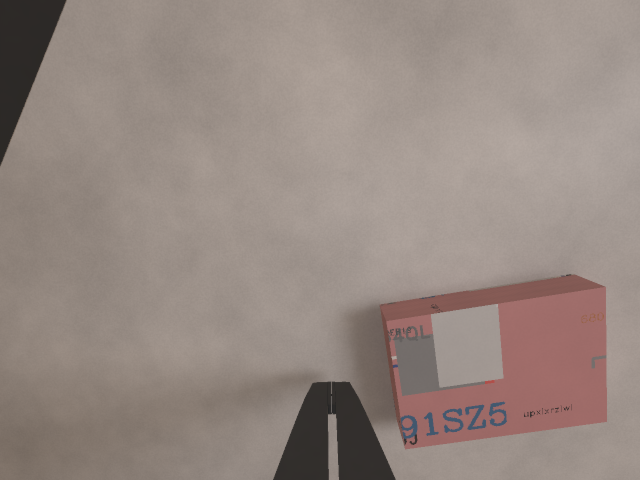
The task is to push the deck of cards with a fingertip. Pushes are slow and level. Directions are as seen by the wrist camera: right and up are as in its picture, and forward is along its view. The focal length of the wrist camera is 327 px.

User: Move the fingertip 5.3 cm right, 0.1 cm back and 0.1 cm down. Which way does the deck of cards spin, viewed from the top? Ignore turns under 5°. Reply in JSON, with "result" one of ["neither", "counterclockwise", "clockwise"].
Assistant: {"result": "counterclockwise"}
